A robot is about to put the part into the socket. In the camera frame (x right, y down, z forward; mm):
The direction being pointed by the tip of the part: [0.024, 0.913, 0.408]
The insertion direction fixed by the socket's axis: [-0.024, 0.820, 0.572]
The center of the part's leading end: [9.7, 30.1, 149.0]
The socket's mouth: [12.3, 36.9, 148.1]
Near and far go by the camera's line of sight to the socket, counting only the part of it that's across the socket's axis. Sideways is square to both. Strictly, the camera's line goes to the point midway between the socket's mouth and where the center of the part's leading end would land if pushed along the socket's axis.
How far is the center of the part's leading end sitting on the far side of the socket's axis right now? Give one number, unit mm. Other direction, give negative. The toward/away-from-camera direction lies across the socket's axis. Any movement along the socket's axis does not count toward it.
4.2
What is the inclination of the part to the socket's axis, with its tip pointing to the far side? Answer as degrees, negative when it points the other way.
-10
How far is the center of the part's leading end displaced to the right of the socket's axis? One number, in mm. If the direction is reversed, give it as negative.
-3.3
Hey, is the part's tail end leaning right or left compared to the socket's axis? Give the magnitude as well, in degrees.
4° left
